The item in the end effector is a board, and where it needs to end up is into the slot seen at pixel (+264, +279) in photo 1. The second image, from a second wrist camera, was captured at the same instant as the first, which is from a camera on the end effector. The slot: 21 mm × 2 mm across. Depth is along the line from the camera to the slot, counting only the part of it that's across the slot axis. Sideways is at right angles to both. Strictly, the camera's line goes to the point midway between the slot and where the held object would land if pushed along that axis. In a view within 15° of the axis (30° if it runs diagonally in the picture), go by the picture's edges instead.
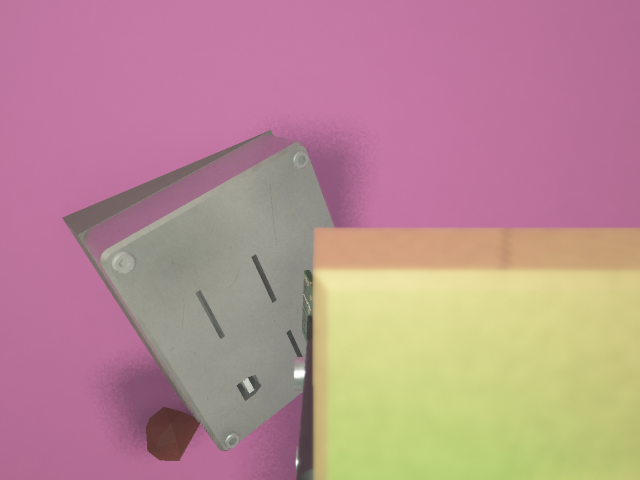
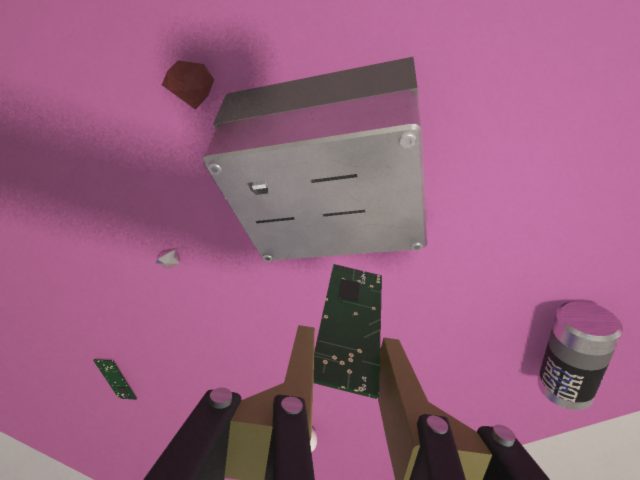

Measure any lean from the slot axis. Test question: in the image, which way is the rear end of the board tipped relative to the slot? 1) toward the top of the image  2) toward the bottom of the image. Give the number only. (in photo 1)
2
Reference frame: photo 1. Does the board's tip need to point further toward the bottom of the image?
Yes
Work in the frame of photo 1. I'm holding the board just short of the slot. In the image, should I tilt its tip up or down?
Down
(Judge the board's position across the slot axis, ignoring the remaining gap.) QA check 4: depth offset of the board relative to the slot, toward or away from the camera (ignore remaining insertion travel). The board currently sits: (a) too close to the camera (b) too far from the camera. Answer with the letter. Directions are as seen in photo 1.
a
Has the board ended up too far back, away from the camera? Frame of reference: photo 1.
No
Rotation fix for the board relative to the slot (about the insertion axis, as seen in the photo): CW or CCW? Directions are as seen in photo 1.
CCW
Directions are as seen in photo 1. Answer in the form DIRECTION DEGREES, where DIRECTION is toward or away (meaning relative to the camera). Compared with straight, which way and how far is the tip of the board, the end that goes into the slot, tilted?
away 10
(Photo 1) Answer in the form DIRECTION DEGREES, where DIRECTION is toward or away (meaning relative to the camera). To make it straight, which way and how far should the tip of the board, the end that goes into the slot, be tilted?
toward 10
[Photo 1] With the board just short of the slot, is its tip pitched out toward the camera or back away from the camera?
Back away from the camera
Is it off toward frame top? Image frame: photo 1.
Yes
